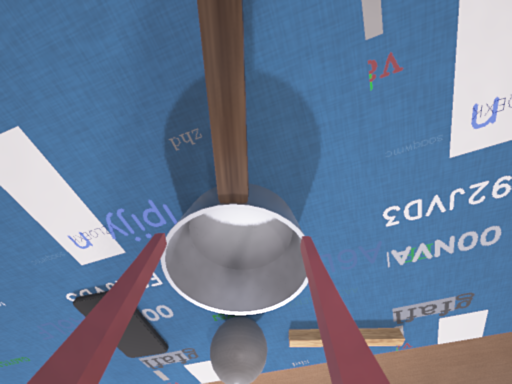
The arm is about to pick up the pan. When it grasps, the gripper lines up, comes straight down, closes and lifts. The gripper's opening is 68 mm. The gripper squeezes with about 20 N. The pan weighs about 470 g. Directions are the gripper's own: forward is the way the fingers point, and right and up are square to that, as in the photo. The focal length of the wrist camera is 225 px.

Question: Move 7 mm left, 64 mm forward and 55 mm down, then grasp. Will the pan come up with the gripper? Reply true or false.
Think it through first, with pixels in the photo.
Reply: Open fingertips: [195, 238] and [273, 240]
Their height above the table: 38 mm
Way in: clear.
Between the pads: nothing. They close 22 mm to the side of it.
Answer: false

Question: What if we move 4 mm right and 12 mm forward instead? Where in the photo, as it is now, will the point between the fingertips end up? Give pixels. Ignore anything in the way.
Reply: [242, 225]

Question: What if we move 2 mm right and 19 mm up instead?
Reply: [236, 208]
